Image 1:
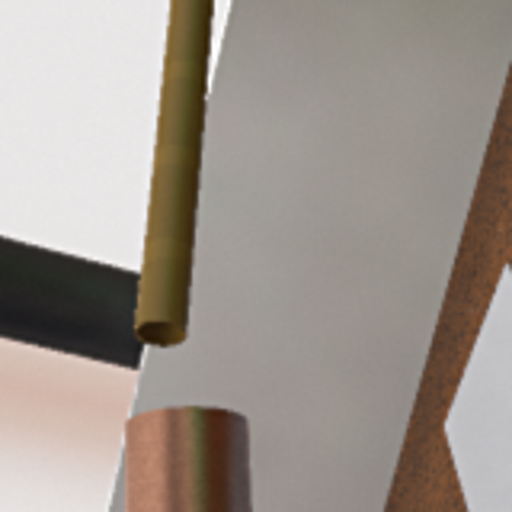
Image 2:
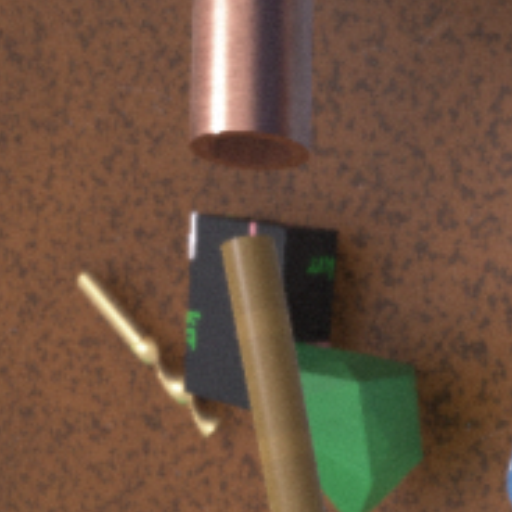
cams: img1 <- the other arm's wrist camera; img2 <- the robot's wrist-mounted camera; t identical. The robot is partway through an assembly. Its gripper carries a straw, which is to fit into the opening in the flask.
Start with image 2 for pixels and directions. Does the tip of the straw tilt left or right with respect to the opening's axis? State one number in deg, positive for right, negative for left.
-12
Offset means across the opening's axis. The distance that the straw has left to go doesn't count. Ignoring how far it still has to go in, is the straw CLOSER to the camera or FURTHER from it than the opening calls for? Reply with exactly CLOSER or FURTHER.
CLOSER
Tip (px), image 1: (160, 333)
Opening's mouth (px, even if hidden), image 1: (186, 424)
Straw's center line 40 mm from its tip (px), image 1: (186, 59)
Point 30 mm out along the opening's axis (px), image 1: (181, 169)
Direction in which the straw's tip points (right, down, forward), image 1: [-0.04, 0.85, -0.53]
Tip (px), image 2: (248, 243)
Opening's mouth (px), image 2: (250, 151)
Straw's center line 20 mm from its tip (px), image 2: (282, 424)
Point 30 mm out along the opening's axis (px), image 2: (243, 421)
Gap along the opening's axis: 11.0 mm
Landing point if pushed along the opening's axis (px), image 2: (250, 141)
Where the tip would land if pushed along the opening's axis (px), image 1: (162, 430)
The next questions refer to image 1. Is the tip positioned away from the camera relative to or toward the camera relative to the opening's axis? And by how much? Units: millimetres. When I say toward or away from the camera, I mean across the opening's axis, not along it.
Away, 2.0 mm
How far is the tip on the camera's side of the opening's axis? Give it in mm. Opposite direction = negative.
-2.0
